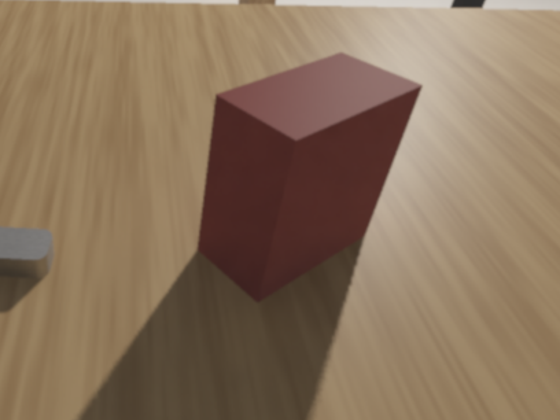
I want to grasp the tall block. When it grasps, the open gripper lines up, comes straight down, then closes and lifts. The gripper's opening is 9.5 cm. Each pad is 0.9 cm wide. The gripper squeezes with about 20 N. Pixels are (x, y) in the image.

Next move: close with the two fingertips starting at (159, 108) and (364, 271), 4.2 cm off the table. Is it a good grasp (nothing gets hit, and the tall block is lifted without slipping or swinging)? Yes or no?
Yes
